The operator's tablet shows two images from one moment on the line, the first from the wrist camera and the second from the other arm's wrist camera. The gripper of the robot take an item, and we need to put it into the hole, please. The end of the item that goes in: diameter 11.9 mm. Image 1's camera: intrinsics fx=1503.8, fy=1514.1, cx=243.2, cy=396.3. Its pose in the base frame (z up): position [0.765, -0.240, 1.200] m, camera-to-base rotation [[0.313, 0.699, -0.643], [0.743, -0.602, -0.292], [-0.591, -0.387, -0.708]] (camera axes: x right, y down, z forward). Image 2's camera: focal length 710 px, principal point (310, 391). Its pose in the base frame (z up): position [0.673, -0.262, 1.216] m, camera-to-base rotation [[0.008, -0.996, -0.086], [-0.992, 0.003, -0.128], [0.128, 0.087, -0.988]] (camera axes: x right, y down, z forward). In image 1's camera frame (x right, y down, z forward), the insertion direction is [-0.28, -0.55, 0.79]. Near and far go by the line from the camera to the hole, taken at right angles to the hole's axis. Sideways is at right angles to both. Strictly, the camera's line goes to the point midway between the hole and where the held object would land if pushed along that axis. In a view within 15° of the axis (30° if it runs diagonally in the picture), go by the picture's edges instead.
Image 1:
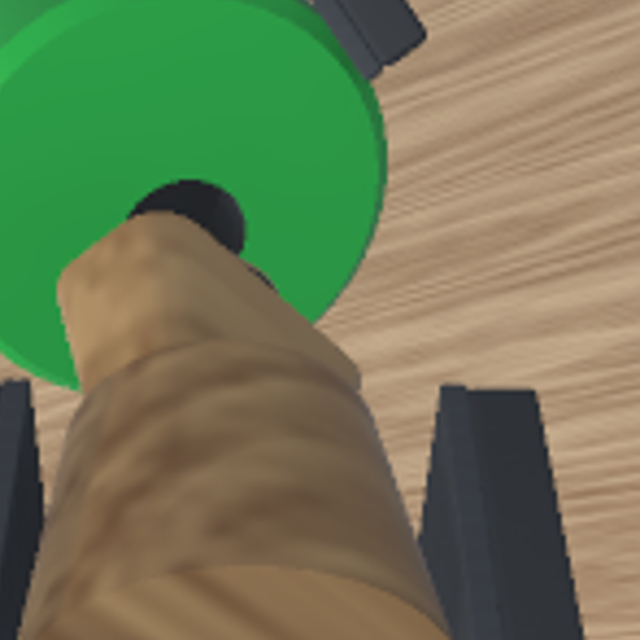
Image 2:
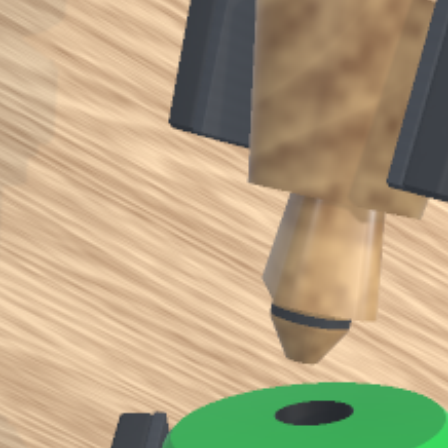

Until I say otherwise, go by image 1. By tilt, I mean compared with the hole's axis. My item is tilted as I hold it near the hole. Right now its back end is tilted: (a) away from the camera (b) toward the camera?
a

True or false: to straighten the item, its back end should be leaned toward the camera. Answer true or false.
true

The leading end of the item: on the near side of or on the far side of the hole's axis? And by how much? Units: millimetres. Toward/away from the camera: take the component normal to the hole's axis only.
1.5 mm to the near side

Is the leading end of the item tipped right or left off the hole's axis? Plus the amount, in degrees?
15 deg right

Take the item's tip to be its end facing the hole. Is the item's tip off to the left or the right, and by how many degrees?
The right, 15°
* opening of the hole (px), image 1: (183, 239)
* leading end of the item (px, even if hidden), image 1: (210, 268)
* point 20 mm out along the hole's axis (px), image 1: (241, 351)
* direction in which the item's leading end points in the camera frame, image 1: [-0.05, -0.70, 0.72]
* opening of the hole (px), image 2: (314, 412)
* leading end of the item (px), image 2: (301, 359)
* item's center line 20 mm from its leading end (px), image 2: (329, 225)
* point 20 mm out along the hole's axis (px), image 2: (304, 283)
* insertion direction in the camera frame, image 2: [0.07, 0.96, 0.28]
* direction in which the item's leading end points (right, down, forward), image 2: [-0.20, 0.94, 0.27]
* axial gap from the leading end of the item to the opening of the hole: 8.9 mm
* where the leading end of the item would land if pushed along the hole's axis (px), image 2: (306, 415)
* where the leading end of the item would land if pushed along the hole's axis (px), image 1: (186, 222)
